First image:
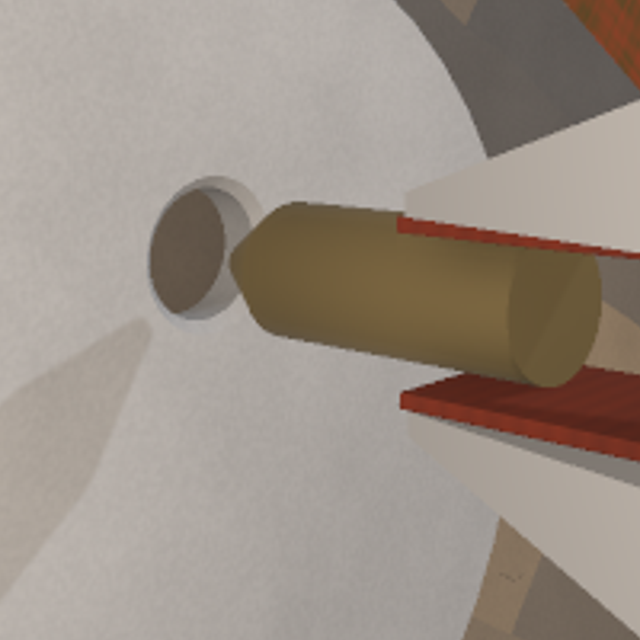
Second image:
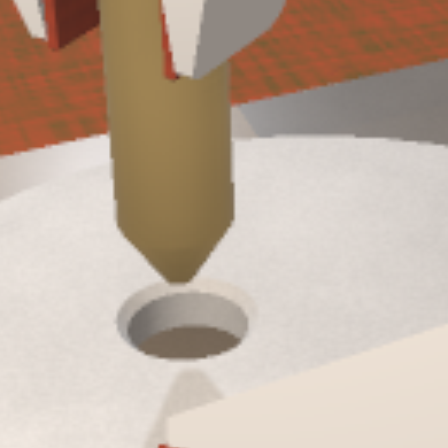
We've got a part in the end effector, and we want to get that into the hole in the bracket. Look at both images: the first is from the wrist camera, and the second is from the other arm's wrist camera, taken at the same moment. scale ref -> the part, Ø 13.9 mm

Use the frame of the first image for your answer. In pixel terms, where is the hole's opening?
(211, 254)
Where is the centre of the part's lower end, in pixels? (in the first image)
(241, 261)
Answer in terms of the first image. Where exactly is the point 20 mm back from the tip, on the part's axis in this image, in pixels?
(373, 280)
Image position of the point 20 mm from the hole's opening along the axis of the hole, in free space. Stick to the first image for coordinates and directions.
(335, 272)
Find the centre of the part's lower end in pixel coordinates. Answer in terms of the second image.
(179, 276)
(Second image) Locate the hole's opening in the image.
(187, 317)
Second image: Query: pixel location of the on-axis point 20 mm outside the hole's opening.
(179, 175)
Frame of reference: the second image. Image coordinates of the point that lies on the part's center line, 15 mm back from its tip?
(172, 167)
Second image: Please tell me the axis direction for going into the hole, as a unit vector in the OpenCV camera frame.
[0.03, 0.89, 0.45]
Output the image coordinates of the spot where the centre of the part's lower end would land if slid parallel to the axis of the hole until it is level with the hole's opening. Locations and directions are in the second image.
(182, 322)
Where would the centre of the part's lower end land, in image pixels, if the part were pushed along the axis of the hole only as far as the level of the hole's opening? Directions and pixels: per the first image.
(202, 255)
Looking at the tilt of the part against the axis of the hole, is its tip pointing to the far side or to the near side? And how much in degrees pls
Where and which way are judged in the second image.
0 deg
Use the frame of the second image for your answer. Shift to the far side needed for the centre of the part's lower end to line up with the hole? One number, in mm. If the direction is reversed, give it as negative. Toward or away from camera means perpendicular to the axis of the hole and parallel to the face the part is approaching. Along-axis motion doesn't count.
1.0
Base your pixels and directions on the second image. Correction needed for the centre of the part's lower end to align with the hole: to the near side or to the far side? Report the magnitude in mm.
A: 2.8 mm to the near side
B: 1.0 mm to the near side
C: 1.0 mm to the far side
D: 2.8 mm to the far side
C
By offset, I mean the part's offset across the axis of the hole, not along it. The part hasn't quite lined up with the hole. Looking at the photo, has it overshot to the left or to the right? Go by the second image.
It has overshot to the left.
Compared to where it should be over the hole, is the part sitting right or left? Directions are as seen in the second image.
left
